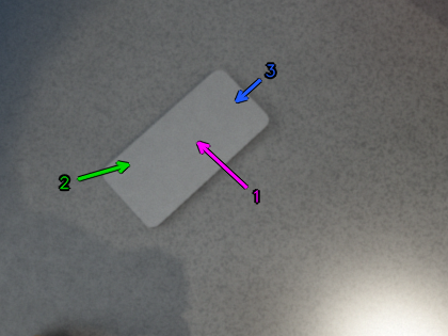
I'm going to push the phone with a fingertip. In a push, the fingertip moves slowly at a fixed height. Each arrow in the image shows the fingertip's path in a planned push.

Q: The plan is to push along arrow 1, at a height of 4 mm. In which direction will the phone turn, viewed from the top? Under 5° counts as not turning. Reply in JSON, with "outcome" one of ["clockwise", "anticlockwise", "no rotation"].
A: {"outcome": "anticlockwise"}
